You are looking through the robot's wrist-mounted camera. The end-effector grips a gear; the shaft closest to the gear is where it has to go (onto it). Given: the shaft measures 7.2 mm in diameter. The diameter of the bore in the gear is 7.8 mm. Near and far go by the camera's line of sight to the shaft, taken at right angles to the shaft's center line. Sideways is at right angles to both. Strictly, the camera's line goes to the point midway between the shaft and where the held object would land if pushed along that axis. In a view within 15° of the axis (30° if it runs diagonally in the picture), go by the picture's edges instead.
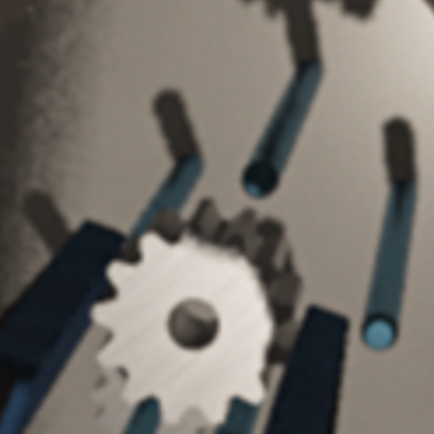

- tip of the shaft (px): (258, 182)
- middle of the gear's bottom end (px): (207, 293)
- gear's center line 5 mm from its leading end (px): (199, 312)
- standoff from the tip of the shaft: 38 mm
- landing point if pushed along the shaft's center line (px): (259, 182)
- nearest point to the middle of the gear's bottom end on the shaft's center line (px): (207, 293)
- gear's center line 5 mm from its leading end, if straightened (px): (199, 312)
